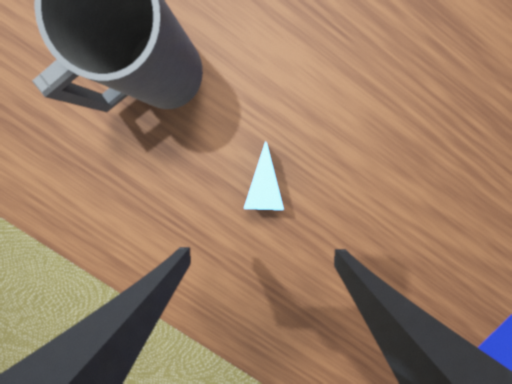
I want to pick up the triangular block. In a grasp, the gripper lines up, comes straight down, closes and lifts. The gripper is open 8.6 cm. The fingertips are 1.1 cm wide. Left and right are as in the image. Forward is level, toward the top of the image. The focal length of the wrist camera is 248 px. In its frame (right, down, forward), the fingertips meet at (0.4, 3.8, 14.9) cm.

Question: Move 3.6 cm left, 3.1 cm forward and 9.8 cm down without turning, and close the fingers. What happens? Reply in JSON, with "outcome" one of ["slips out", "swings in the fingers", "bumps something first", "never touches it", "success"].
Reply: {"outcome": "bumps something first"}
